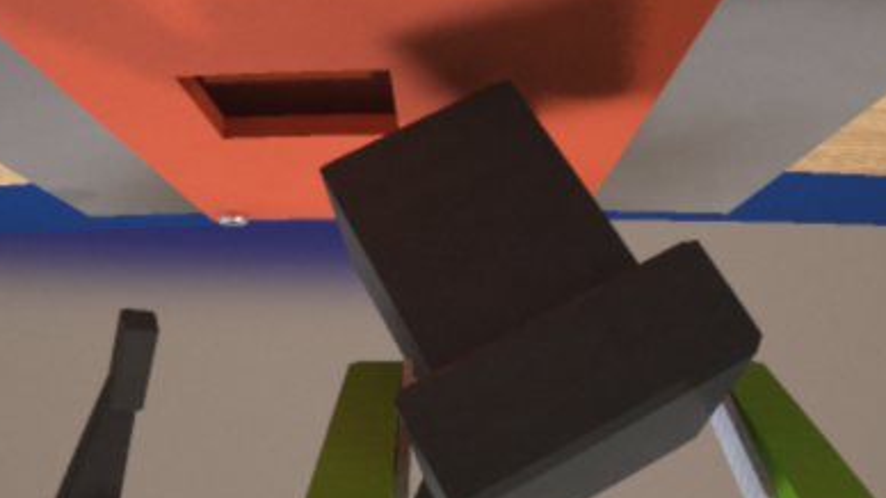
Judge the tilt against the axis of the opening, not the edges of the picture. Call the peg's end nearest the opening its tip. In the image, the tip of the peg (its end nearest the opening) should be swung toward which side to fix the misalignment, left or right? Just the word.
right
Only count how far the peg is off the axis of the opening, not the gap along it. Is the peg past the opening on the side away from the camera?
No
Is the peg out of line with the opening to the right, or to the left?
right
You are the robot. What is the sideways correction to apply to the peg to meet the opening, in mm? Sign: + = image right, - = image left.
-15.4 mm
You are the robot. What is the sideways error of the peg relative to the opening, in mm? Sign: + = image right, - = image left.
+15.4 mm
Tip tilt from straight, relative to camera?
21° away from the camera.
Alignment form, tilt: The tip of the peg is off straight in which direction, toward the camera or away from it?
The tip is off straight by 21° away from the camera.
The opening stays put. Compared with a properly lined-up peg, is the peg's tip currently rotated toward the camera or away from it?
The tip is rotated 21° away from the camera.
